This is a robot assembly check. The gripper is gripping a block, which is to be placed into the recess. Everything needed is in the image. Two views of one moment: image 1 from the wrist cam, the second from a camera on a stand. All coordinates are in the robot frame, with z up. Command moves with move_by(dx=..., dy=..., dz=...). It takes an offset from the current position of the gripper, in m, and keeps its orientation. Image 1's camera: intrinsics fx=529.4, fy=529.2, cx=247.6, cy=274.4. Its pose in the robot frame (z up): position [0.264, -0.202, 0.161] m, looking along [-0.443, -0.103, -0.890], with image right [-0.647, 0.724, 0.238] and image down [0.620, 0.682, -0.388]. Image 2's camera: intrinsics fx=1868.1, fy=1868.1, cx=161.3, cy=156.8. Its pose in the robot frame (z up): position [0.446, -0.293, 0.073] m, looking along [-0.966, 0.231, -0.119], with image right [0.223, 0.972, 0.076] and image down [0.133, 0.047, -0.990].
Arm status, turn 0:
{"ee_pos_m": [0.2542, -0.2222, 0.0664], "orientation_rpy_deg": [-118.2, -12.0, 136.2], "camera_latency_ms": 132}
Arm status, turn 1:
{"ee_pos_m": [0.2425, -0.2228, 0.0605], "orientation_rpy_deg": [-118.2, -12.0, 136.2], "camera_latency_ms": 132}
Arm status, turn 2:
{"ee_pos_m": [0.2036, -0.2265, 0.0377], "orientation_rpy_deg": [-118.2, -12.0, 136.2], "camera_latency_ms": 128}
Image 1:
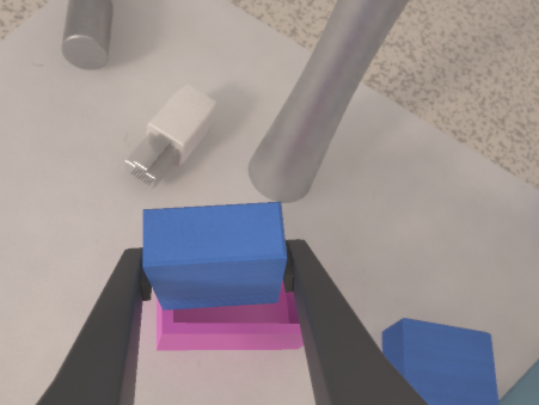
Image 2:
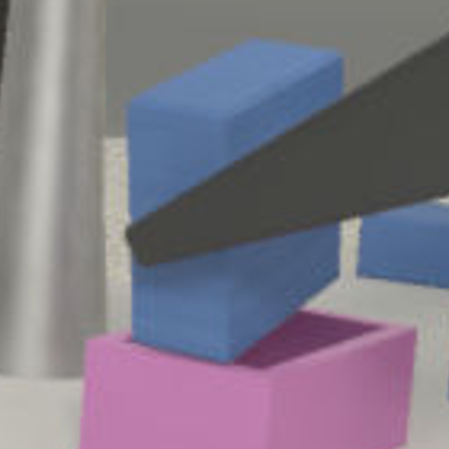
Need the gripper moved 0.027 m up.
move_by(dx=0.0000, dy=0.0000, dz=0.0270)

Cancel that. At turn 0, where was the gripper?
[0.2542, -0.2222, 0.0664]

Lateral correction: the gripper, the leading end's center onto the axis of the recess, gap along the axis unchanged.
move_by(dx=-0.0051, dy=0.0046, dz=0.0000)
